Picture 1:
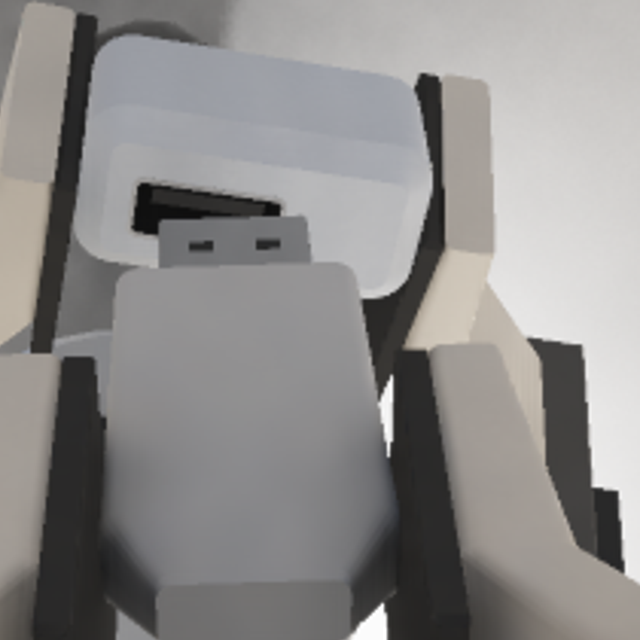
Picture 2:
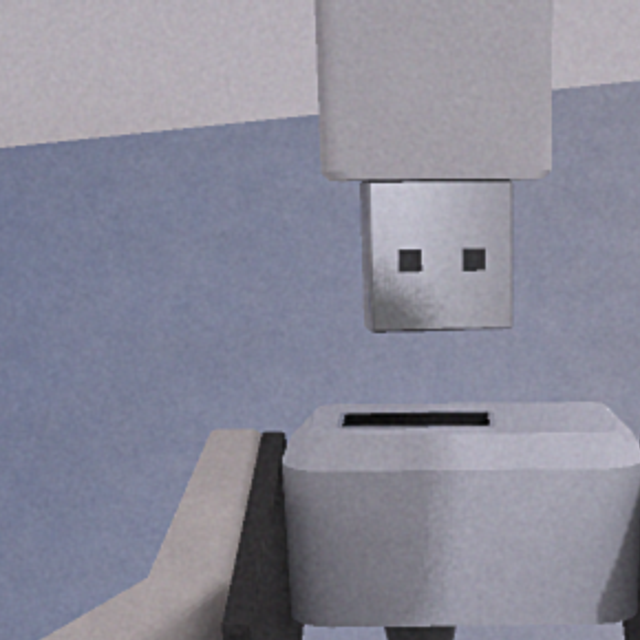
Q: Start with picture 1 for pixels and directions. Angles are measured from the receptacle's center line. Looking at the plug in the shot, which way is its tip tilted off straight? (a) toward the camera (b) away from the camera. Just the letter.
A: b

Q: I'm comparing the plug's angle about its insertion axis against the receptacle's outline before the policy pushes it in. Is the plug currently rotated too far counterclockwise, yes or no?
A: Yes.

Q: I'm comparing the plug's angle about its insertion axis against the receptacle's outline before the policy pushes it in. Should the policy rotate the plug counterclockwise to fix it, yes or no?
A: No.

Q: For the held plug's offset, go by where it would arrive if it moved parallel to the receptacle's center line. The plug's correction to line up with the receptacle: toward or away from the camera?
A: Away

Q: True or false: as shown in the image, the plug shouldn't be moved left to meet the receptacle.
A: False

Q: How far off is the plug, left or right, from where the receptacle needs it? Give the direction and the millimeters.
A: 2.3 mm right
